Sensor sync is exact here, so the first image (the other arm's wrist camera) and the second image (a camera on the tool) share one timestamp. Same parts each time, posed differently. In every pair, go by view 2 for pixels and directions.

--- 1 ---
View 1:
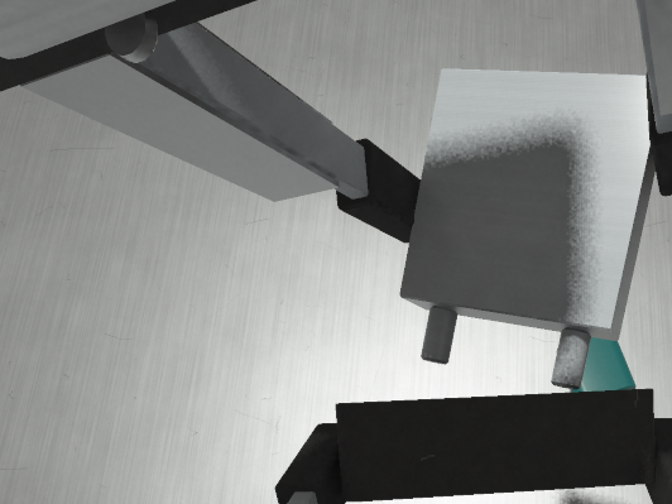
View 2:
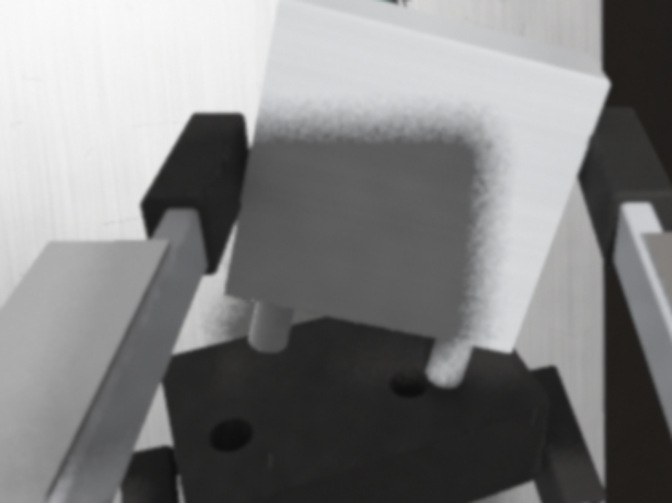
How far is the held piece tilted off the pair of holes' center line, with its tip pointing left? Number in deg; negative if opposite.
+14

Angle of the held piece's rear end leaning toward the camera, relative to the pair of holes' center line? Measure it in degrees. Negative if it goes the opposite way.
-3

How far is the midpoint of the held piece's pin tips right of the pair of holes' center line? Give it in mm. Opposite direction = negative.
+5.9
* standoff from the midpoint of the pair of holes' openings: 4.8 mm

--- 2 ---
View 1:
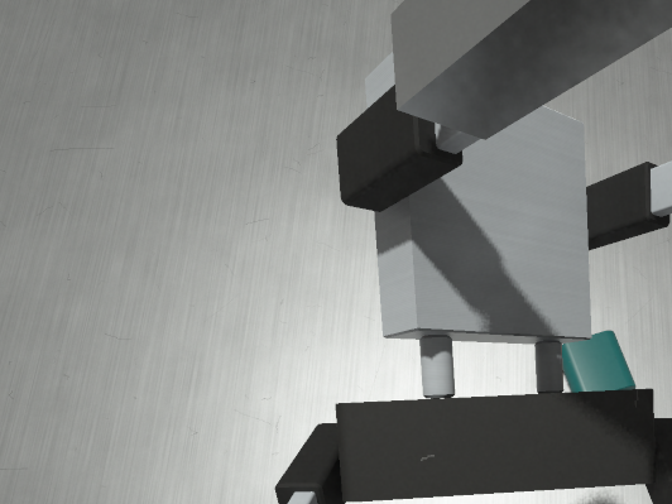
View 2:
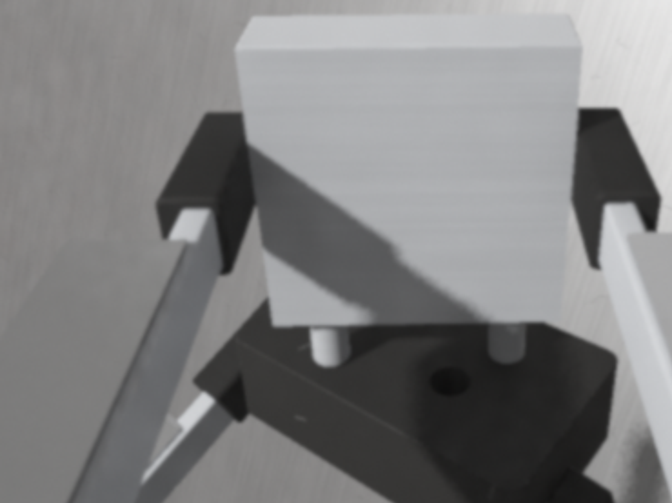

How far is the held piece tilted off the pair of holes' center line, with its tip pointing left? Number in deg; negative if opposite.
0

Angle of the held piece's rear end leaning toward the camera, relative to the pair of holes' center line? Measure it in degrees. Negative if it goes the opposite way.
0

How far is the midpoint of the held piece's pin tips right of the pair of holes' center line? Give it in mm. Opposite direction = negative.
+6.9
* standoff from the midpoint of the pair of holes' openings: 0.2 mm

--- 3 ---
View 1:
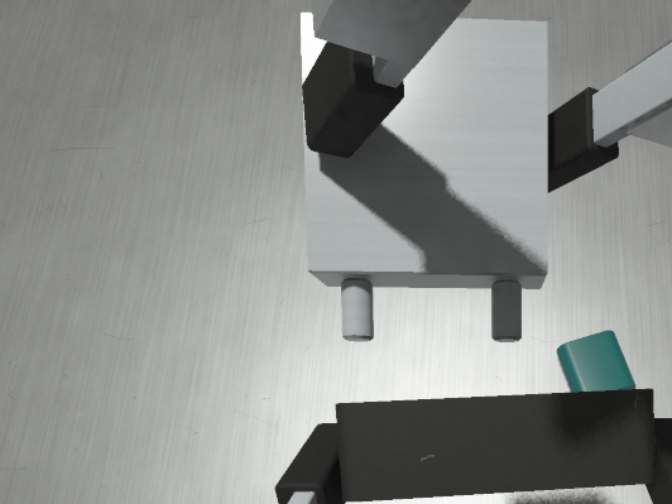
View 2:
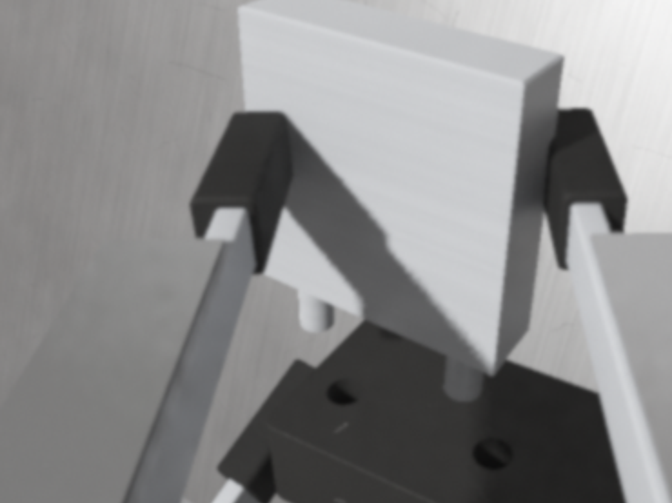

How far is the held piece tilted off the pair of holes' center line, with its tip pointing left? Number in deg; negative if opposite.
+3

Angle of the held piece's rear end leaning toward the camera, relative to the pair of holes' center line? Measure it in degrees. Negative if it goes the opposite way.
+1

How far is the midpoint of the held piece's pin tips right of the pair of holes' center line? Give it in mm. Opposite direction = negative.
-4.7
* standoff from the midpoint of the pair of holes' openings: 12.2 mm
